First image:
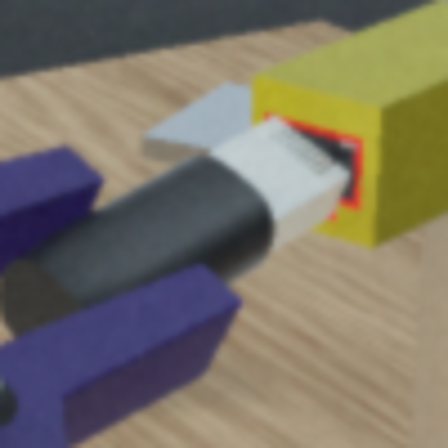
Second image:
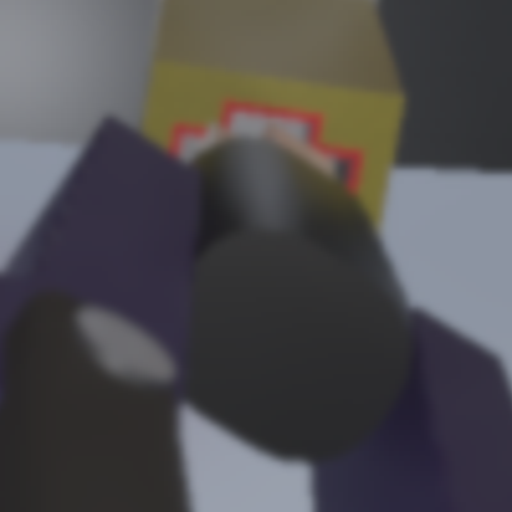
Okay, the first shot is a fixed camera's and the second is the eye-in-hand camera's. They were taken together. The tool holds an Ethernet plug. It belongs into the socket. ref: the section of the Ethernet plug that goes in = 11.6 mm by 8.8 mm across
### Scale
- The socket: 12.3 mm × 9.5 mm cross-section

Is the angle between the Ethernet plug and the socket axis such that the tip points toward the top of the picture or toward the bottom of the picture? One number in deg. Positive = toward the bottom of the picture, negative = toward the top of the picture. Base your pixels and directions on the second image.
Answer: 5
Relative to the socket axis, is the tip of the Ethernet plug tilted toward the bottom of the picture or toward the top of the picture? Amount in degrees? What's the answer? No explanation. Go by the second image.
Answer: down, 5°
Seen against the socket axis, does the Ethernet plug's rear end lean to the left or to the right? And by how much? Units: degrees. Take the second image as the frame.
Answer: right, 1°
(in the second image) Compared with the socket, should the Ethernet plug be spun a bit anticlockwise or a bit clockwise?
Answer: anticlockwise
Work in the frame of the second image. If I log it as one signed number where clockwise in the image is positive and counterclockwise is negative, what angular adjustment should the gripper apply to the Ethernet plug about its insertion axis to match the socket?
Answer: -25°
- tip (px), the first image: (304, 164)
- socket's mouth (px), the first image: (312, 160)
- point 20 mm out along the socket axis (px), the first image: (208, 206)
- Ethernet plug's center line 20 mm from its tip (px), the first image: (198, 226)
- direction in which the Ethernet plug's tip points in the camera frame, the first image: [0.70, -0.34, 0.63]
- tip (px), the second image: (256, 203)
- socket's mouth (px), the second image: (260, 195)
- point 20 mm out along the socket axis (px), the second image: (263, 274)
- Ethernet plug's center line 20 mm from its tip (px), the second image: (266, 255)
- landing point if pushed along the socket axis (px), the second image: (256, 196)
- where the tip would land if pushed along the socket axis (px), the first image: (313, 160)
